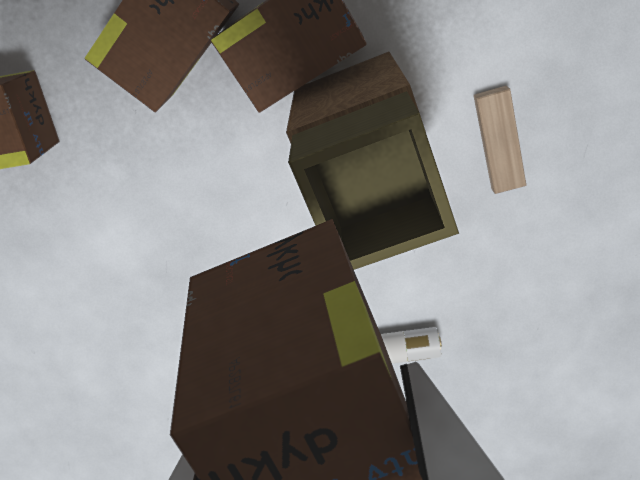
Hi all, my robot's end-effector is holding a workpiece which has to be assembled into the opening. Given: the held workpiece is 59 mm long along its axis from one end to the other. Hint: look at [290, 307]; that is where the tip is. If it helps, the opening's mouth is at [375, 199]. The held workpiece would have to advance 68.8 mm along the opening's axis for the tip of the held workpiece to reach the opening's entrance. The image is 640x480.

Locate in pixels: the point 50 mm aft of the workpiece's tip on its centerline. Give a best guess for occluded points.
[310, 440]
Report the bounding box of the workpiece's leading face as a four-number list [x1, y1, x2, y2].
[193, 220, 379, 385]
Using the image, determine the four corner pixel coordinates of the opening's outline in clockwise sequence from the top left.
[303, 169], [411, 129], [444, 227], [343, 263]
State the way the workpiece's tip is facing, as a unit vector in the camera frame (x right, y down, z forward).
[-0.12, -0.42, 0.90]
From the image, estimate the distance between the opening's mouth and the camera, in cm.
23.2 cm
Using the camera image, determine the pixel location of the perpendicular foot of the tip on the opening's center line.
[395, 294]
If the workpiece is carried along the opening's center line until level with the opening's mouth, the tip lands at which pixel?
[298, 209]
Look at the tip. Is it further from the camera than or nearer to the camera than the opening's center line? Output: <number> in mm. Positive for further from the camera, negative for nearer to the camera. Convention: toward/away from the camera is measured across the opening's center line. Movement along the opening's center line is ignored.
2
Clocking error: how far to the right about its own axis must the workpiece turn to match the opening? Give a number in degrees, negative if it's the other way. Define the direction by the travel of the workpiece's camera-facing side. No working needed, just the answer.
0
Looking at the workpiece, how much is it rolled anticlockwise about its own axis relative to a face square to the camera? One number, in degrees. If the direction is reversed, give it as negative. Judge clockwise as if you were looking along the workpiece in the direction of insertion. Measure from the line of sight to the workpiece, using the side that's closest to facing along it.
15
